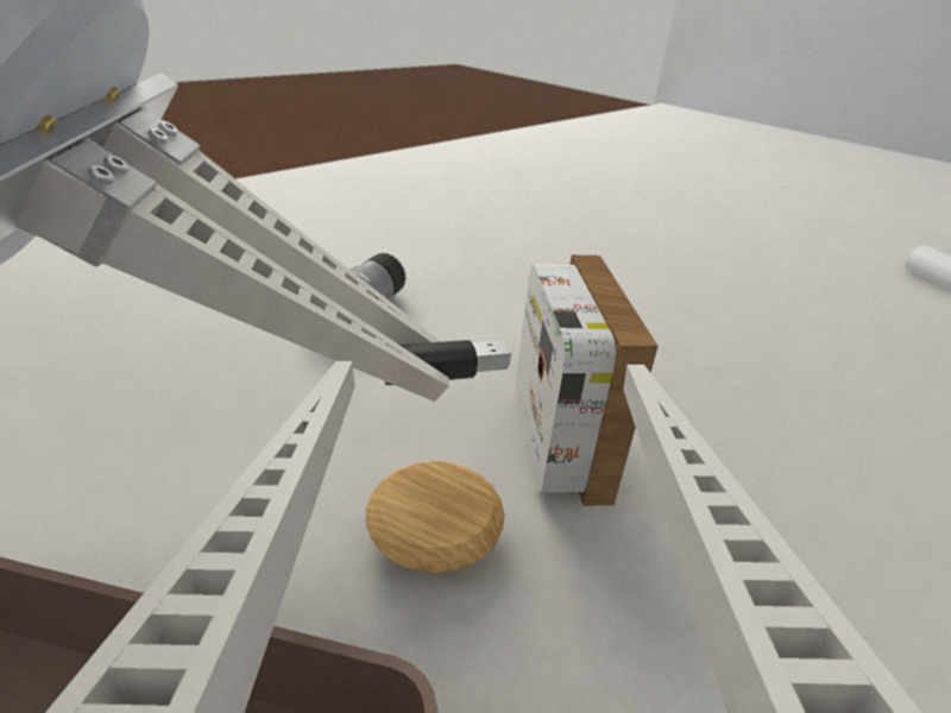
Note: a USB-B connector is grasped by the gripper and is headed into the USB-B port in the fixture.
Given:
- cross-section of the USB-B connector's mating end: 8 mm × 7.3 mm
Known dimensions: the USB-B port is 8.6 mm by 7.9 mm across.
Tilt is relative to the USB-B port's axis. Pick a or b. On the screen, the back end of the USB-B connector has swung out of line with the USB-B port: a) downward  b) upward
a

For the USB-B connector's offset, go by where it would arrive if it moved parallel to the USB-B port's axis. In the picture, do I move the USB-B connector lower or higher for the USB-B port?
Move it lower in the picture.

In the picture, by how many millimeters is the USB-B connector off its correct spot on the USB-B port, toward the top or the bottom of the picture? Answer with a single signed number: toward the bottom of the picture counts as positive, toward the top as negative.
-3.6 mm

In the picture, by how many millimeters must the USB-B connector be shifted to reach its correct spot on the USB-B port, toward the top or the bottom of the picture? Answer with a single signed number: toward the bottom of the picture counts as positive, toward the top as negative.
+3.6 mm

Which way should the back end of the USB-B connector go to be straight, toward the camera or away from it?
Away from the camera, by 10.8°.

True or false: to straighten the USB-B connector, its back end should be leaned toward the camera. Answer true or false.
false

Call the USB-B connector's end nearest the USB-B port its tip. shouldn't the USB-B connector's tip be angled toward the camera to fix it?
yes
